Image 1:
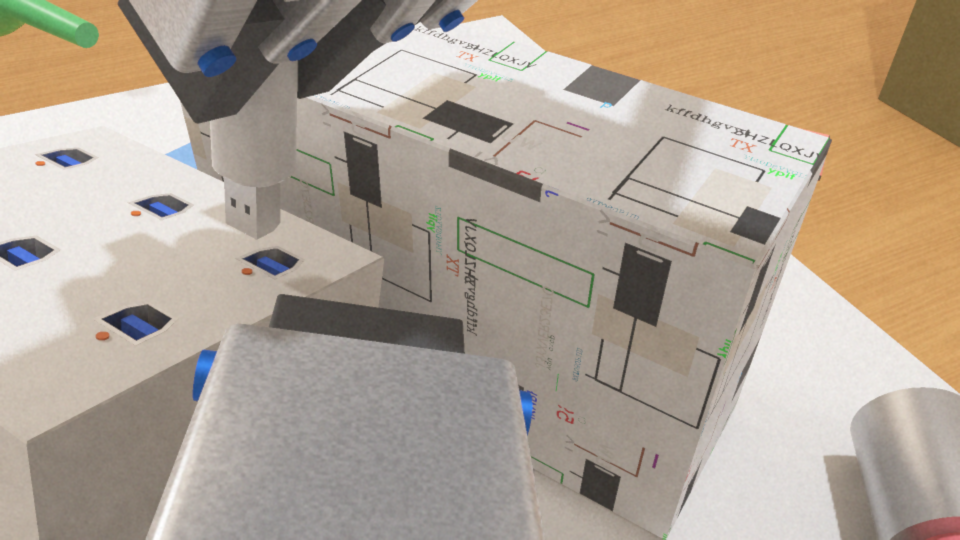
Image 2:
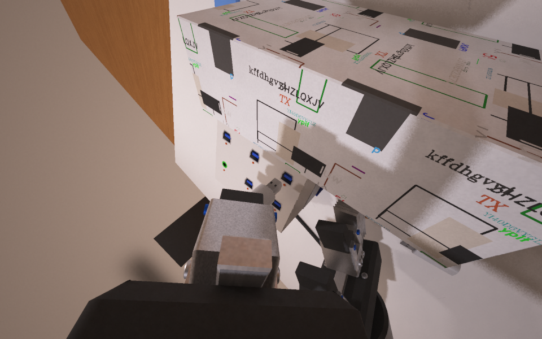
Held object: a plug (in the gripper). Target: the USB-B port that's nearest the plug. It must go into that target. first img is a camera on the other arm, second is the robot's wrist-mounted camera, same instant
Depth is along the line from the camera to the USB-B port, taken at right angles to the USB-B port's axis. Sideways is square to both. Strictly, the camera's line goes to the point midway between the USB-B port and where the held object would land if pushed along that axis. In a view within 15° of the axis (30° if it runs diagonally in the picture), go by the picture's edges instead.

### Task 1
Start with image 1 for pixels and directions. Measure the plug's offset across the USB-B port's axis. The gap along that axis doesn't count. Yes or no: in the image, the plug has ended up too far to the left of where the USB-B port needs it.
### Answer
Yes
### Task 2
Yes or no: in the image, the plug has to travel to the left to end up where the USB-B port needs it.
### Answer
No
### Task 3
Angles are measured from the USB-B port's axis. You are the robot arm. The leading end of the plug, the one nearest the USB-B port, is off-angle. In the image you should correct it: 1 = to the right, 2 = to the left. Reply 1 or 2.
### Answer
2
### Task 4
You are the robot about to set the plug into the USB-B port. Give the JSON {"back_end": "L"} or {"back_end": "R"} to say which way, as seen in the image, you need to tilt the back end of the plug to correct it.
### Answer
{"back_end": "R"}
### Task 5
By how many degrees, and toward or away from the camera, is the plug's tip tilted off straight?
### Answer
5 degrees, away from the camera.
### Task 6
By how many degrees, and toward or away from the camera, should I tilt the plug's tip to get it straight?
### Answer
5 degrees, toward the camera.
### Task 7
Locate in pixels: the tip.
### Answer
(255, 225)
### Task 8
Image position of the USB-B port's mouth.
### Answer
(273, 260)
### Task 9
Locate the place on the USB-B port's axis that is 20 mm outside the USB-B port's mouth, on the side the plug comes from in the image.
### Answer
(277, 165)
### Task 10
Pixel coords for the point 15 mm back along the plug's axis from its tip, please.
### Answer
(254, 153)
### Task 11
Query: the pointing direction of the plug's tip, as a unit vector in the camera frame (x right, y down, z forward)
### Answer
[-0.14, 0.82, 0.55]
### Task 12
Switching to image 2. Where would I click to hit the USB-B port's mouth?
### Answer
(287, 178)
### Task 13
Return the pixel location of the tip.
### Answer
(277, 183)
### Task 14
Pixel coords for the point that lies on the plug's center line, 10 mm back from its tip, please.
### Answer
(268, 191)
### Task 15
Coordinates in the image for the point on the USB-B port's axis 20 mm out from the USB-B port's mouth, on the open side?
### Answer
(270, 191)
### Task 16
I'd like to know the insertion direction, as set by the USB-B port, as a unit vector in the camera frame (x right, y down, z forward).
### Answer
[0.60, -0.42, 0.68]
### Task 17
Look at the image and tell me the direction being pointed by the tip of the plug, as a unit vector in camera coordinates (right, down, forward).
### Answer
[0.60, -0.50, 0.63]
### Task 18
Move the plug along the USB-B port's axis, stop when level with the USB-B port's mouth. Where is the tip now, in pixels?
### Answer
(283, 178)
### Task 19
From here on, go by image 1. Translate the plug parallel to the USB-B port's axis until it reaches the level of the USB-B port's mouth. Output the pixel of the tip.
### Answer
(254, 259)
